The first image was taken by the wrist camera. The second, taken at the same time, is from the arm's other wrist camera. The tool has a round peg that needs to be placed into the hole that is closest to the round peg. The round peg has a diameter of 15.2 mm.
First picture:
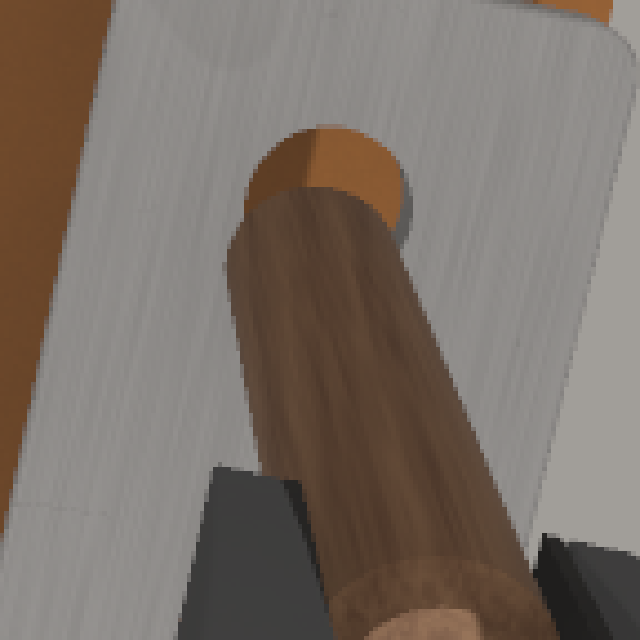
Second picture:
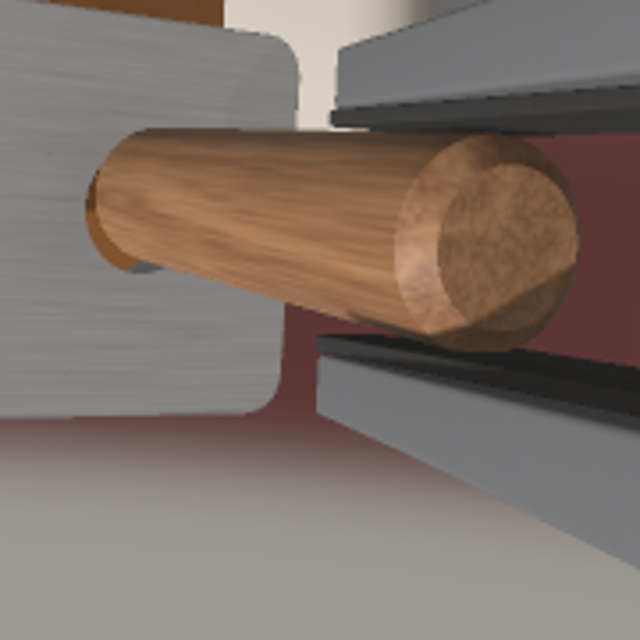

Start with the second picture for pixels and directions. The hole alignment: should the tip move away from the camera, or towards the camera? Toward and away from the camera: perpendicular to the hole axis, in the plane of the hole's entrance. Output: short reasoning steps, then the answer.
The second picture: tip at (152,193), hole at (142,209)
The first picture: tip at (309,259), hole at (328,209)
Let g be the gap along the axis, d the offset away from the second picture's camera, and s the offset downward in the second picture
s ≈ -1.9 mm
In the second picture it looks 1.0 mm out along the axis: 0.47 g + 0.88 d + 0.01 s = 1.0
In the first picture it looks 3.3 mm out along the axis: 0.24 g - 0.8 d + 0.56 s = 3.3
Solving: g = 7.9 mm, d = -3.1 mm
So: Away
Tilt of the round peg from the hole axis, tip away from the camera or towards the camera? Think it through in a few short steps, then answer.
If it were straight, the round peg would be seen about 29° from end-on
It's seen about 22° from end-on
Its rear end leans 29 - 22 = 7° towards the camera, so its tip points away from the camera
So: Away
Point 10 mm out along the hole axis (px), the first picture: (340,234)
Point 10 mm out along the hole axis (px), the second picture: (184,212)
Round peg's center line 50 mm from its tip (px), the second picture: (386,229)
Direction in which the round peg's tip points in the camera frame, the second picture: [-0.35, -0.08, 0.93]
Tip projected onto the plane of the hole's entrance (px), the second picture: (120,192)
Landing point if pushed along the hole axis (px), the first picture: (301,237)
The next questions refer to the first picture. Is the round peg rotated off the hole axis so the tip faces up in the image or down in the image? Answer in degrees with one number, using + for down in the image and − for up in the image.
-8
